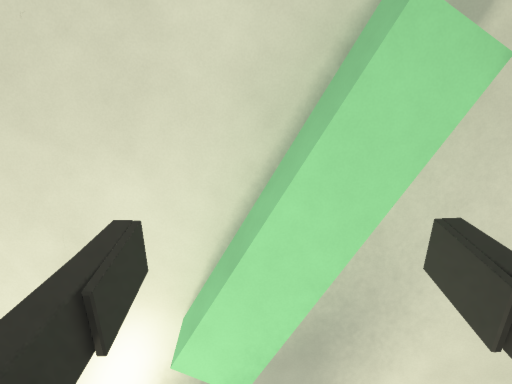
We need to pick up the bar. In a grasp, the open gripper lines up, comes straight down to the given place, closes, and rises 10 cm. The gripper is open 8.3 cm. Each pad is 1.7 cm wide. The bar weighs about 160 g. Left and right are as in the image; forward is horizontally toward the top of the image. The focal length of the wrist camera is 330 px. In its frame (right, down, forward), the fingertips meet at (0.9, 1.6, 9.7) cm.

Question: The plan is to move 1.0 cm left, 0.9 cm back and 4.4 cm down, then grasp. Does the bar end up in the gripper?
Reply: No

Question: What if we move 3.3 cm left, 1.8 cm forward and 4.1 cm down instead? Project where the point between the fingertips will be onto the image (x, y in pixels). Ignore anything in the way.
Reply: (192, 150)

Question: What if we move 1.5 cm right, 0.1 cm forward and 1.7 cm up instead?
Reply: (354, 277)

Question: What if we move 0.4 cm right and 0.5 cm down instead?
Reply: (297, 235)
